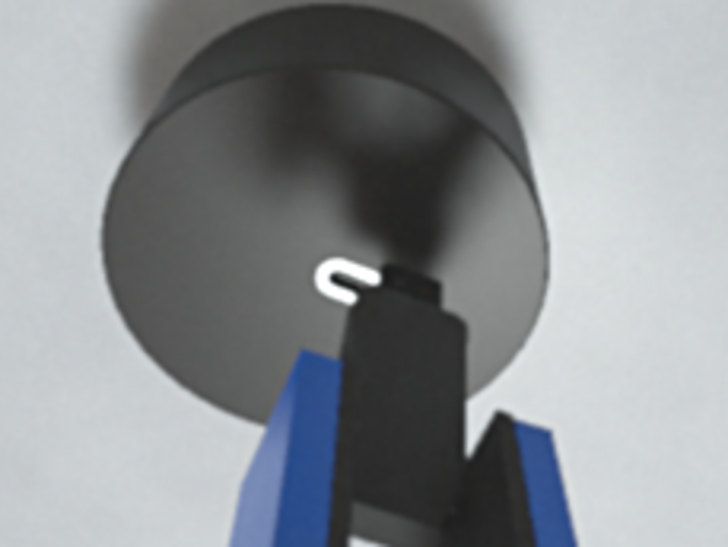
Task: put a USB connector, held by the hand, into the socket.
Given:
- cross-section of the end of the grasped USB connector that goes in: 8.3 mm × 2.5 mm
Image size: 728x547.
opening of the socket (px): [359, 286]
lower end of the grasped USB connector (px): [411, 277]
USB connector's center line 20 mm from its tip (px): [398, 408]
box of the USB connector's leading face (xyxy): [378, 261, 443, 292]
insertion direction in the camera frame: [0.03, -0.42, 0.91]
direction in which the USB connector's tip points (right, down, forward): [0.08, -0.50, 0.86]
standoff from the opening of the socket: 1.9 mm
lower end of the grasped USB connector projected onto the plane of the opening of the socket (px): [411, 267]
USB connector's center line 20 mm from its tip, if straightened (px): [409, 396]
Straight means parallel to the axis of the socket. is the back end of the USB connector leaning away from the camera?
yes
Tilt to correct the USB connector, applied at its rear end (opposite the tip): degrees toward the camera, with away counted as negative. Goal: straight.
5°
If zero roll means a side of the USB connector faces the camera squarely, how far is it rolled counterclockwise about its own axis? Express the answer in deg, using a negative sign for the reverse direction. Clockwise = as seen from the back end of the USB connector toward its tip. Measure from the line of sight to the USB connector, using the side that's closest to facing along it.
-18
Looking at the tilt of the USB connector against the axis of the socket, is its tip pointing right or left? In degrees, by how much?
3° right
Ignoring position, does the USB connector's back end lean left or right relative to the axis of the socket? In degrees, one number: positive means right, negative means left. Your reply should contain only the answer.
-3
